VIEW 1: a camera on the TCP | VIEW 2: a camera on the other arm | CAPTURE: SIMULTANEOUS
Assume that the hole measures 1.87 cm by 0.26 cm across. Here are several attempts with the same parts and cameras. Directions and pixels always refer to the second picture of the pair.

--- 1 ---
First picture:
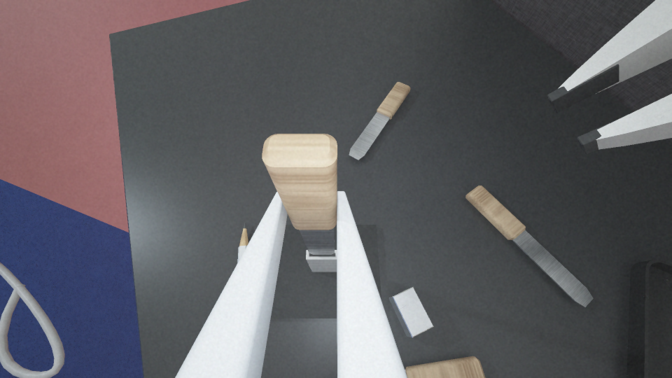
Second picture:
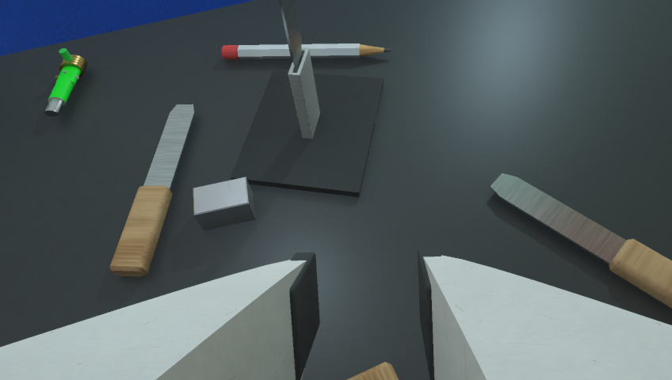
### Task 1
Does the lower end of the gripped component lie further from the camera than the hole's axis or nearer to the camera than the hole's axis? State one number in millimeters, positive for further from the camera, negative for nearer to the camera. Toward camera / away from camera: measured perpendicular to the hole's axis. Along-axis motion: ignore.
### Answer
0.0
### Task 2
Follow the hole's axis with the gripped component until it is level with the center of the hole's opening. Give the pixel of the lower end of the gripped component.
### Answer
(298, 60)
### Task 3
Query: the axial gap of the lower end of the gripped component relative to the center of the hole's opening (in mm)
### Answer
0.1 mm

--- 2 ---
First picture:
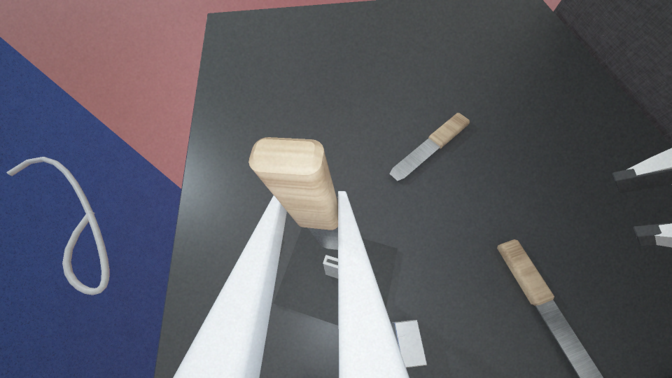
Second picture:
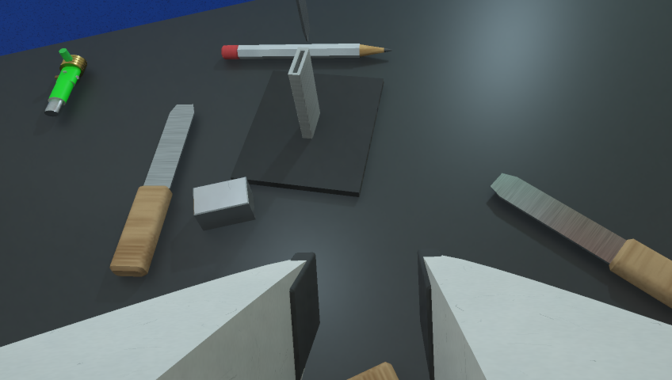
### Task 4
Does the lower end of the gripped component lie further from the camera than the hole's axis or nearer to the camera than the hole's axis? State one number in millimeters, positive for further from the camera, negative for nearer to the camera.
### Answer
2.2
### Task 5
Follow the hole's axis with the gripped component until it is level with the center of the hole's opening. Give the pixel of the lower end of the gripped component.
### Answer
(311, 55)
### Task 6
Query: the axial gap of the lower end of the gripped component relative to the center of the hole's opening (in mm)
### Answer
14.0 mm

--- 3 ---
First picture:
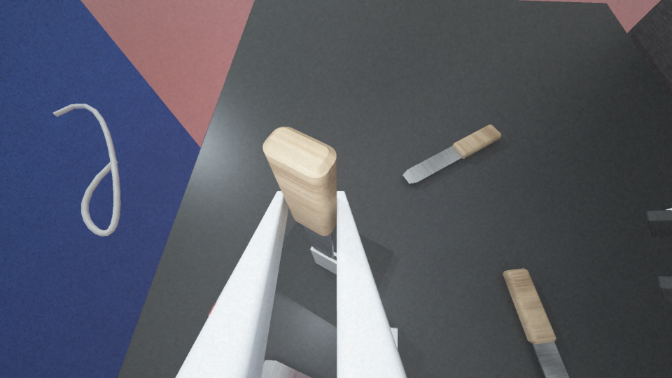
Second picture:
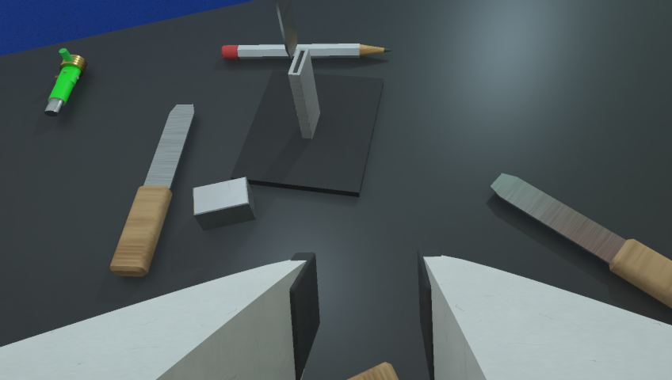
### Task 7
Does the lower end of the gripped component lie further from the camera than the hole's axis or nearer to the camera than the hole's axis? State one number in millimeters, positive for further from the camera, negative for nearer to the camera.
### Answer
1.7
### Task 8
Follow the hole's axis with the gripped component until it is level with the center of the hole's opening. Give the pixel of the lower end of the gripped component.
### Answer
(295, 59)
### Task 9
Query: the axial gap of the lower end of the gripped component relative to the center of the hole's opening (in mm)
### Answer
5.1 mm
